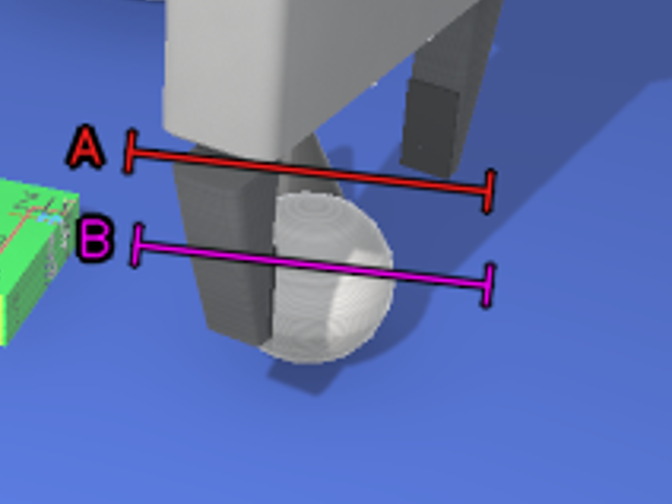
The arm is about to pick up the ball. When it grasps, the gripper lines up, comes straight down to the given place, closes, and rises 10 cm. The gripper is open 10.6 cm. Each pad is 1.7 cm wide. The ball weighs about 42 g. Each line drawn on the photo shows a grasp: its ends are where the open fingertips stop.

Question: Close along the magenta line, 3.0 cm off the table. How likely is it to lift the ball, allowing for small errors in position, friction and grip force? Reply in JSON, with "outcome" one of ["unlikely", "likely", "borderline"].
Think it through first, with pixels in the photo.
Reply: Open fingertips: (136, 245) and (488, 285)
Way in: clear.
The fingers overlap it by 2.1 cm from their tips.
Width at the pads: 4.9 cm
Once gripped, the pads press on it about 10° from head-on.
Weight: about 42 g
Center of mass: (308, 277), 0.0 cm horizontally from the middle of where it's gripped
The pads can hold that.
Answer: {"outcome": "likely"}
